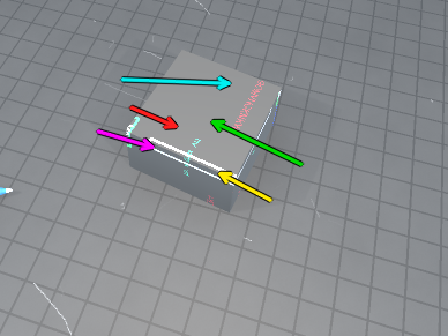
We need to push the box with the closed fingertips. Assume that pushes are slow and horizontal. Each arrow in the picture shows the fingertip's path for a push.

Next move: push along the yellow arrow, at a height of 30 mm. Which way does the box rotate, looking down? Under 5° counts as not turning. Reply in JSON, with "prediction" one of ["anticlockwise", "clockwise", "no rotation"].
{"prediction": "clockwise"}
